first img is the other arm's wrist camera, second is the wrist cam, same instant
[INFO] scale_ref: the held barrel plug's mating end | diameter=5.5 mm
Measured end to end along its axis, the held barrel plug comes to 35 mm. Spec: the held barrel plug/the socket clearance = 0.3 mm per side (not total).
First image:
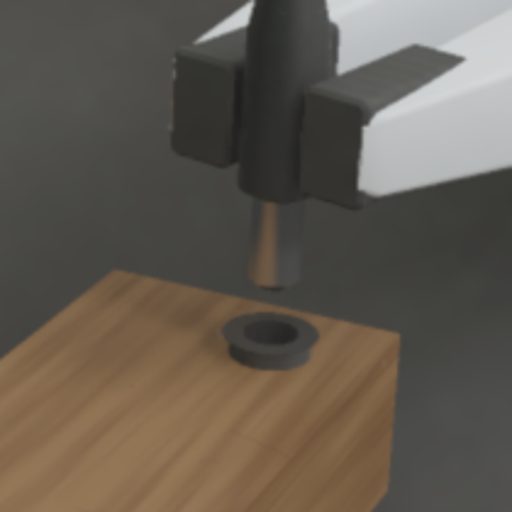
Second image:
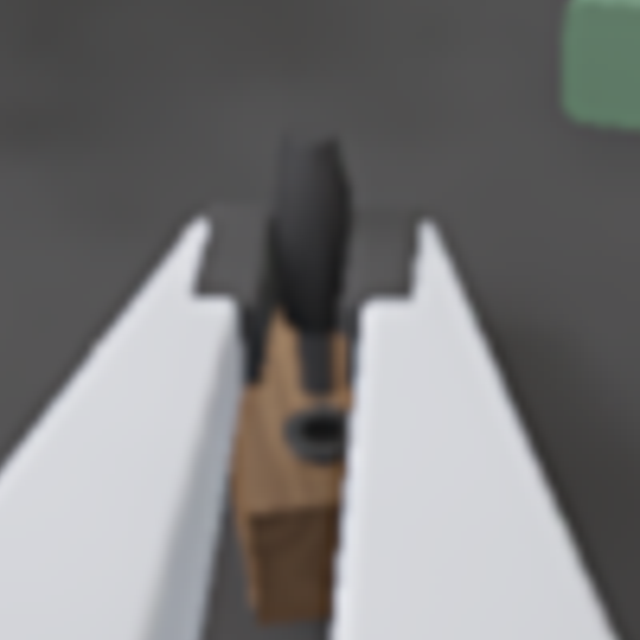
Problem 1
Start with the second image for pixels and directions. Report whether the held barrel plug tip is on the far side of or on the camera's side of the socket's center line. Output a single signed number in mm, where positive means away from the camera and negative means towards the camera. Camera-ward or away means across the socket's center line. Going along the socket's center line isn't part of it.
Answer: 0.1
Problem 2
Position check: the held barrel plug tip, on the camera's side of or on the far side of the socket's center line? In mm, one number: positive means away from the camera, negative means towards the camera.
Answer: 0.1
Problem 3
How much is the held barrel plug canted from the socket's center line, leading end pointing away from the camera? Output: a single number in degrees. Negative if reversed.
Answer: 0
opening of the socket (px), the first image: (270,333)
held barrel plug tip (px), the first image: (273,283)
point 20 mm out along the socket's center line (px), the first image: (281,156)
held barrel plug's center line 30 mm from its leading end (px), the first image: (290,11)
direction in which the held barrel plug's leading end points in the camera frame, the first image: [-0.06, 0.95, 0.30]
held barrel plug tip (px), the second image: (320,391)
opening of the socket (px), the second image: (322,429)
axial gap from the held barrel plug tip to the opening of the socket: 5.8 mm
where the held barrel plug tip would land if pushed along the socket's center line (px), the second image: (322,429)
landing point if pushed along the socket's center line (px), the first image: (270,333)
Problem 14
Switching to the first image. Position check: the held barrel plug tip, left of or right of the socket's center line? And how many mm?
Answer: 0.0 mm
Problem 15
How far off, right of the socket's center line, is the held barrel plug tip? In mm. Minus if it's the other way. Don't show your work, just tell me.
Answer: 0.0
